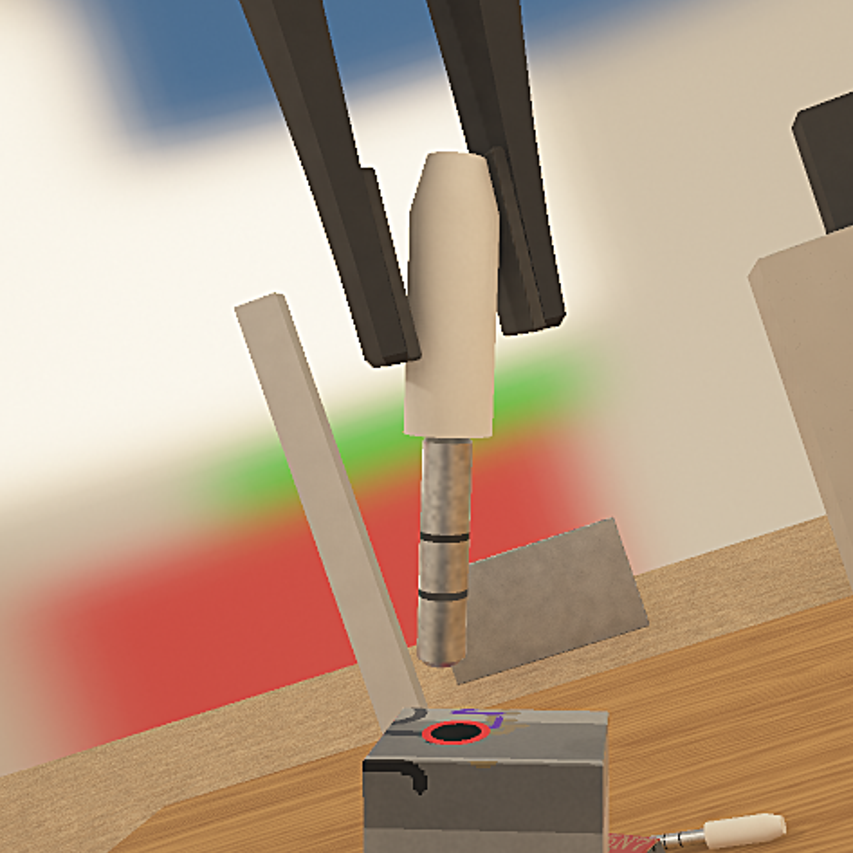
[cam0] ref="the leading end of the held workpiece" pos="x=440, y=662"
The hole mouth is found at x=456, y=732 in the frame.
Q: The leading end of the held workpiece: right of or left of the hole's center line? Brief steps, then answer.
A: Leading end at x=440, y=662, hole at x=456, y=732
Gap along the axis ≈ 10.6 mm
Pushed straight in, it lands at x=441, y=741
Its miss has a component of 14.5 px left
Scale that way ≈ 7.6 px/mm
Offset = 14.5 / 7.6 = 1.9 mm
Answer: left
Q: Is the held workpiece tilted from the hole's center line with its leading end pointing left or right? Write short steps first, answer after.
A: Leading end at x=440, y=662
50 mm back along its center line: x=453, y=275
If it were straight, that would be at x=436, y=277
The difference has a component of 16.1 px right
At about 7.97 px/mm, that's 16.1 / 7.97 = 2.0 mm
Its rear end leans asin(2.0 / 50) = 2° that way, so its leading end points left
Answer: left
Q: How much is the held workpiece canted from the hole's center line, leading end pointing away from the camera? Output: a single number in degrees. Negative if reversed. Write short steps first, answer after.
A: If it were straight, the held workpiece would be seen about 74° from end-on
It's seen about 71° from end-on
Its rear end leans 74 - 71 = 3° closer to the camera, so its leading end points farther from the camera
Answer: 3
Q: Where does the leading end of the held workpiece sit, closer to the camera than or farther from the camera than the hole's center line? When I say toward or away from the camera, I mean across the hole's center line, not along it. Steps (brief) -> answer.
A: Leading end at x=440, y=662, hole at x=456, y=732
Gap along the axis ≈ 10.6 mm
Pushed straight in, it lands at x=441, y=741
Its miss has a component of 8.5 px closer to the camera
Scale that way ≈ 2.71 px/mm
Offset = 8.5 / 2.71 = 3.1 mm
Answer: closer
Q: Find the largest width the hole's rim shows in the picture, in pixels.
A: 51 px
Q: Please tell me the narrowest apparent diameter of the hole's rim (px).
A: 18 px
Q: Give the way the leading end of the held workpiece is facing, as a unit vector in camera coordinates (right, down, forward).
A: [-0.05, 0.99, 0.10]
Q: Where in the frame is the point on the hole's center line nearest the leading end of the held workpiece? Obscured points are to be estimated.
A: x=455, y=654
